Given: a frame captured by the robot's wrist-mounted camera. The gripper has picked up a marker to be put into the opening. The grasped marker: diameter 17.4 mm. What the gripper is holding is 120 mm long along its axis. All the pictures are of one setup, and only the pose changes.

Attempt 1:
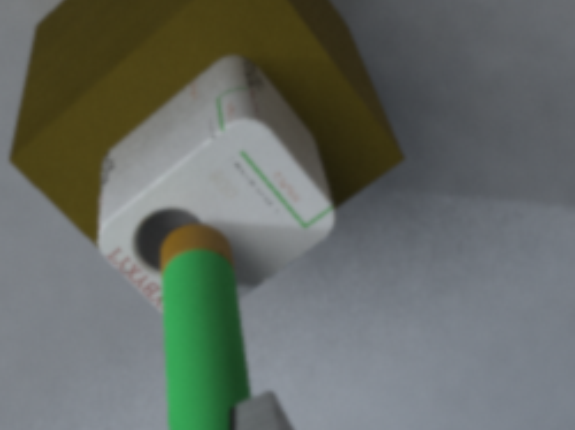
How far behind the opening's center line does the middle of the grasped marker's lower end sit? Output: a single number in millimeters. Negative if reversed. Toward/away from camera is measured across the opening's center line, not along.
2.6
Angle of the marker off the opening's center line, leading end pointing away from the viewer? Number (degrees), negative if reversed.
-3
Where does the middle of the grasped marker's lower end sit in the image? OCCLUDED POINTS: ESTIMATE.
(195, 252)
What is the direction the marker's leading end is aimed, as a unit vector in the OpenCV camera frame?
[-0.05, -0.70, 0.72]

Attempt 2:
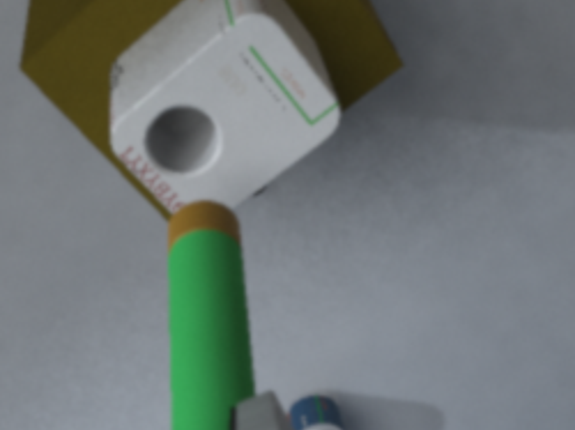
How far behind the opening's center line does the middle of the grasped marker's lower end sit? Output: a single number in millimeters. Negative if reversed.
9.8
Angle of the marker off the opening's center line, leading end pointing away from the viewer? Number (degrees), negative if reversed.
-6
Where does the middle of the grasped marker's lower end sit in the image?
(203, 228)
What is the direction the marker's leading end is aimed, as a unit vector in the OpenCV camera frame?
[-0.03, -0.76, 0.65]

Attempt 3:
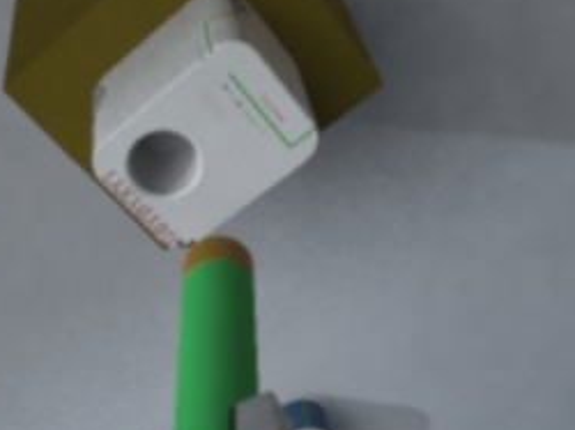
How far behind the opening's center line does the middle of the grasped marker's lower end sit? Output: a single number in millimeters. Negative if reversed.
15.2
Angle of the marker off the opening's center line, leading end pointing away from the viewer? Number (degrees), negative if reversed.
3
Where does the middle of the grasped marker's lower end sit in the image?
(218, 265)
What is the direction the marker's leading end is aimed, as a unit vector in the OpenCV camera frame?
[0.02, -0.66, 0.75]

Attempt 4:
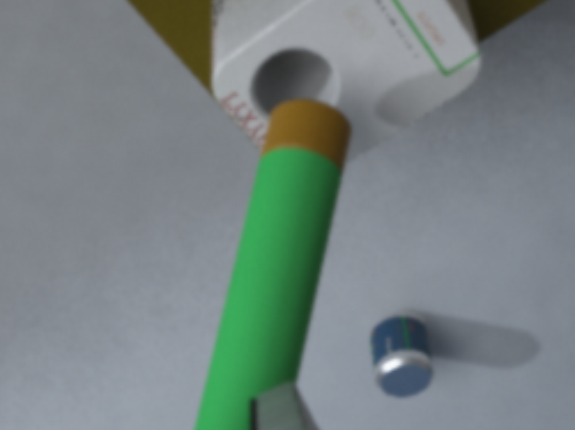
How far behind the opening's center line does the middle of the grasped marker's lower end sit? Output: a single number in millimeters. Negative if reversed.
-1.0
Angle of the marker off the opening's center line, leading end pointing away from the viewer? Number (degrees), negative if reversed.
-22
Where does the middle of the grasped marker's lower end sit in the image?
(311, 121)
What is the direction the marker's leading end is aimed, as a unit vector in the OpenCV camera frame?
[0.23, -0.94, 0.24]

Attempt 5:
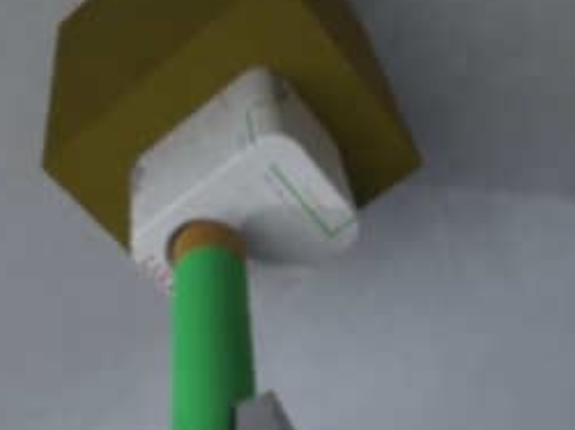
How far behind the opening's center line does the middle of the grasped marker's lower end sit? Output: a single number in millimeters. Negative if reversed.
-5.6
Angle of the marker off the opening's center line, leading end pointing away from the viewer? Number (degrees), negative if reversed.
-1
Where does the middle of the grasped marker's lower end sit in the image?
(209, 249)
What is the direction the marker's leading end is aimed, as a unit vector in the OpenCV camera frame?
[-0.01, -0.70, 0.71]

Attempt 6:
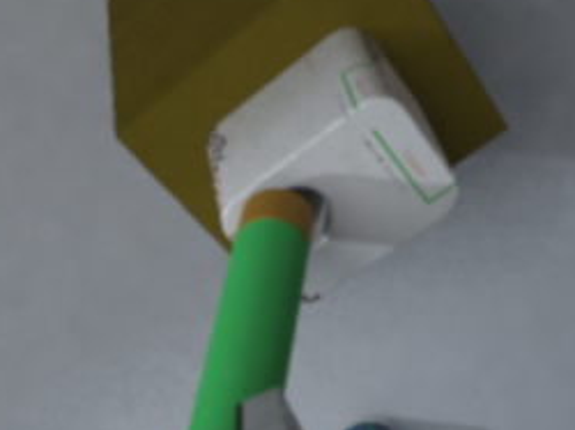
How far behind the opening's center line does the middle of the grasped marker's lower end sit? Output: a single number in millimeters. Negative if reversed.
-6.8
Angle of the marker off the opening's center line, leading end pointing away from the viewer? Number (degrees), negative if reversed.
-3
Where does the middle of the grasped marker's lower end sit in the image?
(278, 215)
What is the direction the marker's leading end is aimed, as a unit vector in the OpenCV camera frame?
[0.18, -0.78, 0.60]
